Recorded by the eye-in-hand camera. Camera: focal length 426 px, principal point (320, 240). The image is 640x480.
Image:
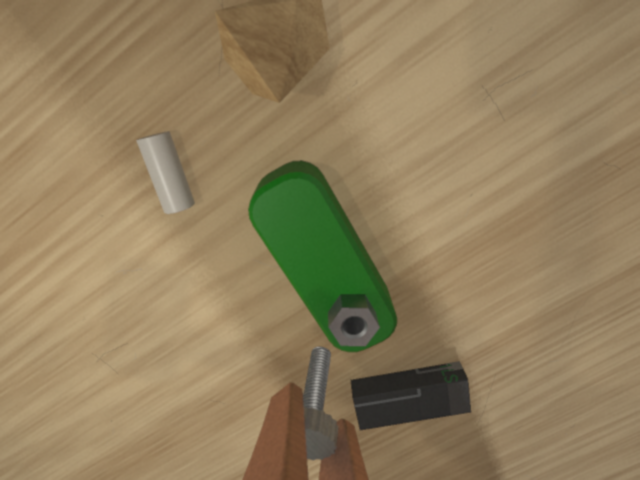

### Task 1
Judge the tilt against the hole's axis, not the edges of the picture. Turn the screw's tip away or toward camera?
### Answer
away
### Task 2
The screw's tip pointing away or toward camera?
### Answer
toward
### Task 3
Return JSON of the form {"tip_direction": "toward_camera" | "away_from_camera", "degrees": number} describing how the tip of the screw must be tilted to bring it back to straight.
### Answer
{"tip_direction": "away_from_camera", "degrees": 13}
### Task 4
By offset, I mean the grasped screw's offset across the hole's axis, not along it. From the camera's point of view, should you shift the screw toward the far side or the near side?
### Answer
The near side
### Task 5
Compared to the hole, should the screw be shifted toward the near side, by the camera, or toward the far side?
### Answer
Toward the near side, 8 mm.
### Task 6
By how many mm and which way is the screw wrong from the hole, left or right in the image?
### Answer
13 mm left
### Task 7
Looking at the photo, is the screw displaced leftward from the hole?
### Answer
Yes
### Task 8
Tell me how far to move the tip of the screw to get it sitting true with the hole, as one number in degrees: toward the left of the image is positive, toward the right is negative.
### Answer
9°
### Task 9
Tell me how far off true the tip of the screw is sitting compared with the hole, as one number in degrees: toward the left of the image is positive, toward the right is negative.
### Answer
-9°
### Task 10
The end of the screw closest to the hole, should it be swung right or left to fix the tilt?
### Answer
It should be swung left.
